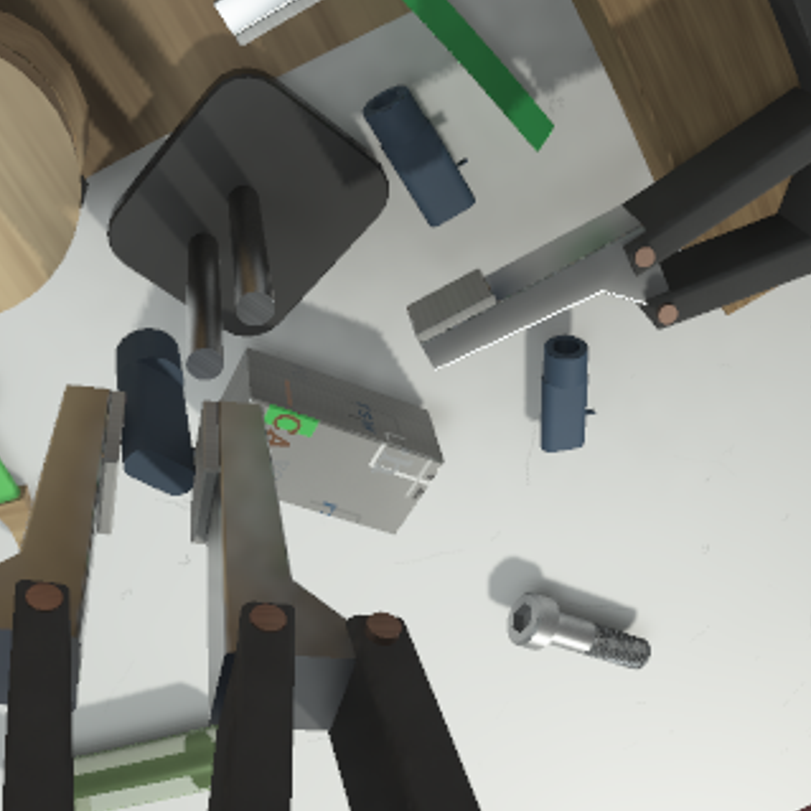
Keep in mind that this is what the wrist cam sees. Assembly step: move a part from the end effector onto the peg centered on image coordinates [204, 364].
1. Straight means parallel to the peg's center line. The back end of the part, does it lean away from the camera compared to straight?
Yes
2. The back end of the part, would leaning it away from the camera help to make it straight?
No
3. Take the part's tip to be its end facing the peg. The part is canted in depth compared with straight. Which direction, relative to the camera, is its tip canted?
Toward the camera
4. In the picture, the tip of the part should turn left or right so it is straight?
right
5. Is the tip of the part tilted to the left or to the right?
The tip is tilted to the left.
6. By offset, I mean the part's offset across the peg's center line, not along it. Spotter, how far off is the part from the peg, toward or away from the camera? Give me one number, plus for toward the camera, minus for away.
+3 mm
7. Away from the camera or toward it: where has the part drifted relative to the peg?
Toward it
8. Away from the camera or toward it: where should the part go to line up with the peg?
Away from it
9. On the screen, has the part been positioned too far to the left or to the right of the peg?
It has been positioned too far to the left.
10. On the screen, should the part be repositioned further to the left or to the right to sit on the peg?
It should be repositioned further to the right.
